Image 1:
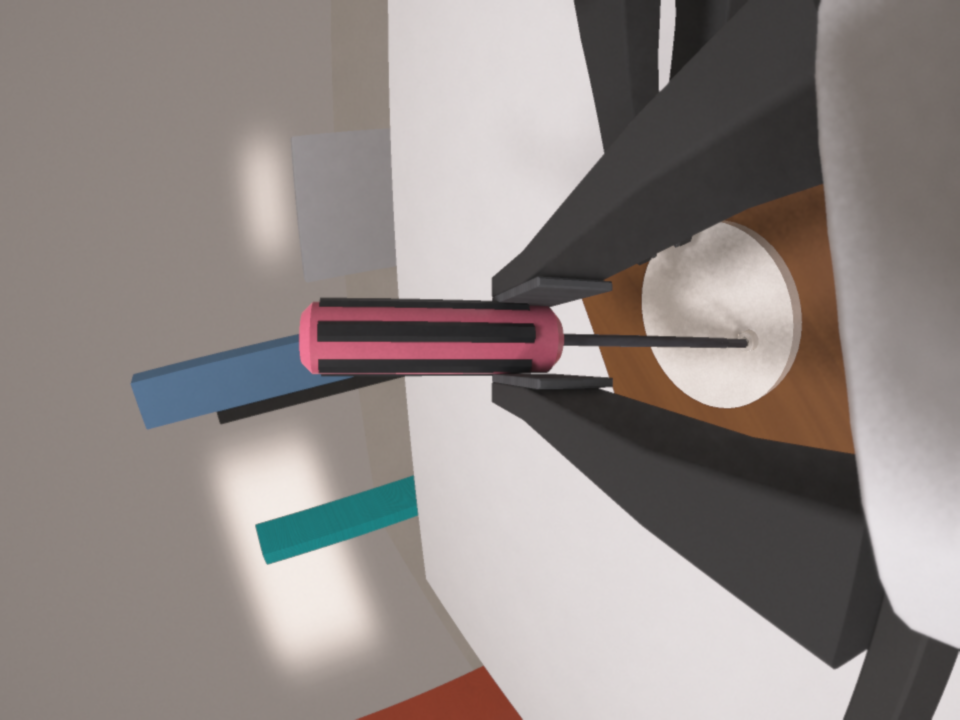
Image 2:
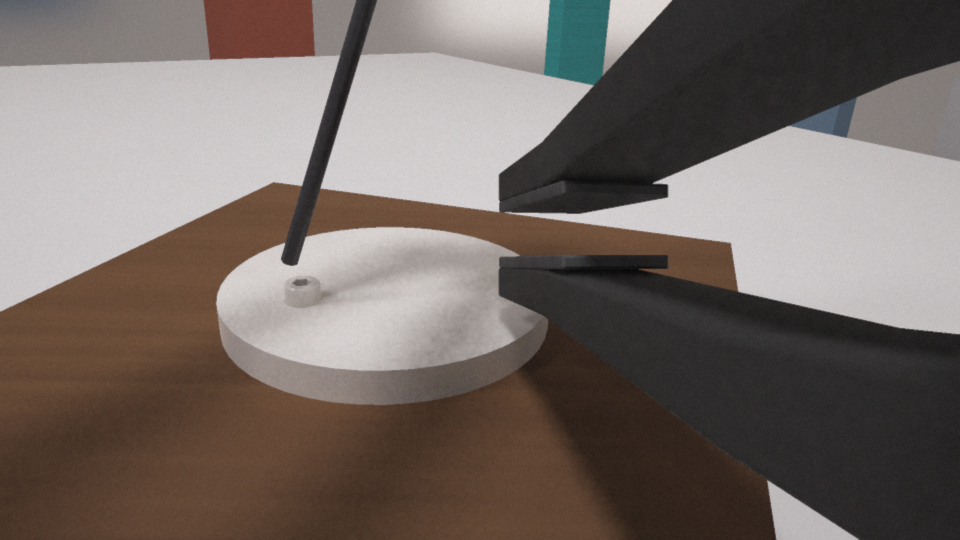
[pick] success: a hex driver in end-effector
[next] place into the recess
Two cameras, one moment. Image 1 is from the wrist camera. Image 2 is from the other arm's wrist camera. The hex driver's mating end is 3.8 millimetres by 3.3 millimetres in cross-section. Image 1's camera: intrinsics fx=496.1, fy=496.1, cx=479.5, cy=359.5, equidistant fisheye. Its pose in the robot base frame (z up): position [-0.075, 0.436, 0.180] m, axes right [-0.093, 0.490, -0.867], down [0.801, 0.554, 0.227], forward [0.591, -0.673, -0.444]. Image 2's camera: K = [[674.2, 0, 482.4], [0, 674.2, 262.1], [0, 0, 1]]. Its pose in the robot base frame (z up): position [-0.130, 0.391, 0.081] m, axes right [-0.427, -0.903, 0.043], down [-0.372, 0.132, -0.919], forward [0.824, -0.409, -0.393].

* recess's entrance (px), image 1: (744, 342)
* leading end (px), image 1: (744, 343)
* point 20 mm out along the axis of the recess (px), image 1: (716, 353)
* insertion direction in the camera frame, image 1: [0.87, -0.23, 0.44]
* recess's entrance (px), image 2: (301, 281)
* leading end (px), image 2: (288, 263)
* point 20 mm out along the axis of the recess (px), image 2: (296, 196)
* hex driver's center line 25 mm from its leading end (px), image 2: (321, 154)
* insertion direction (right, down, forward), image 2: [-0.04, 0.92, 0.39]
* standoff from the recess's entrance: 6 mm
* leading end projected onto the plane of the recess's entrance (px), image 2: (290, 289)
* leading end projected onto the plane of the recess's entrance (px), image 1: (752, 340)
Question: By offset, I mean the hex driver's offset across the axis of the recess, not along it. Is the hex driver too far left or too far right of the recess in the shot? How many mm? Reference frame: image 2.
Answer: Left, 2 mm
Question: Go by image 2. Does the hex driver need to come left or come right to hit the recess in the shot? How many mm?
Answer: Right, 2 mm
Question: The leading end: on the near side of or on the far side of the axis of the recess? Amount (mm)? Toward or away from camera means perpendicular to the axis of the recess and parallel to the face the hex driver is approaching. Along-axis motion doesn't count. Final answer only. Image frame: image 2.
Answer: 3 mm to the near side
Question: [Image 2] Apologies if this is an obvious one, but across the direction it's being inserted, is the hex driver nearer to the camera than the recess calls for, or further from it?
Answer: nearer
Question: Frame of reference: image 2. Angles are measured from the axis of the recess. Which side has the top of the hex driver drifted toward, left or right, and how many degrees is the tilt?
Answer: Right, 19°
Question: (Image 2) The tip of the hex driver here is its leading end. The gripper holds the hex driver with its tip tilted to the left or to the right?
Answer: The tip is tilted to the left.
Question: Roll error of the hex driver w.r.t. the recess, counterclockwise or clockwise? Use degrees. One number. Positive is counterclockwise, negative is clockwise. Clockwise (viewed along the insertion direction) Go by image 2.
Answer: -13
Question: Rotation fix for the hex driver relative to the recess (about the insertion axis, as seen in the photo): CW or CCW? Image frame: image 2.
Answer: CCW
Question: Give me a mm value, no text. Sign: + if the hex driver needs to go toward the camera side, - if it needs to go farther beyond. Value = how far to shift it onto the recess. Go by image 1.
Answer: -4
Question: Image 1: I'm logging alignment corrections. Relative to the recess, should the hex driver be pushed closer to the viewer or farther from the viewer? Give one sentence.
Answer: It should be pushed farther from the viewer.
